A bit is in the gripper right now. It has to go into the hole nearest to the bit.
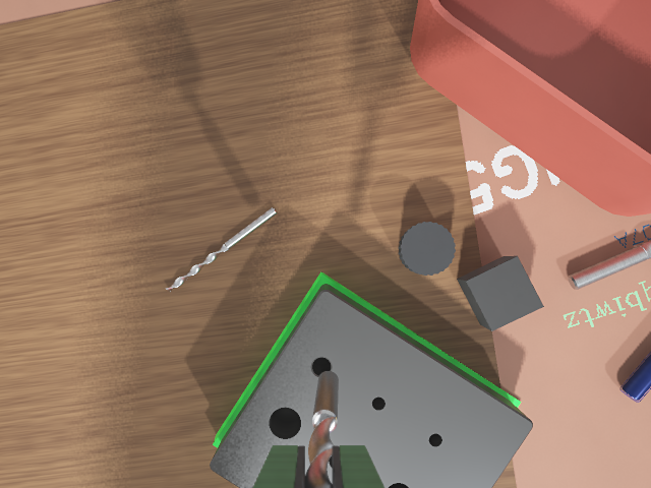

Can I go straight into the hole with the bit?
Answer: Not yet. Tilt the bit's back end 2 degrees right and 5 degrees up in the image, pivoting on its leading end. Shift the bit 2.5 mm left and 3.3 mm down in the image. Then slide it straight in.
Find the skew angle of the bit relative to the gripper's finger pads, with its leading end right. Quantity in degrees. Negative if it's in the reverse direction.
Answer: 3
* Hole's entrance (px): (321, 367)
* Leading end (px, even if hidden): (328, 380)
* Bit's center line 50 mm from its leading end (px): (321, 457)
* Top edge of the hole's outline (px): (321, 357)
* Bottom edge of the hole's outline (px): (321, 376)
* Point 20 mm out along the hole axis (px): (321, 382)
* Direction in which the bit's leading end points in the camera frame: [0.05, -0.12, 0.99]
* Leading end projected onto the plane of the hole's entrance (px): (328, 358)
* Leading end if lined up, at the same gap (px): (320, 389)
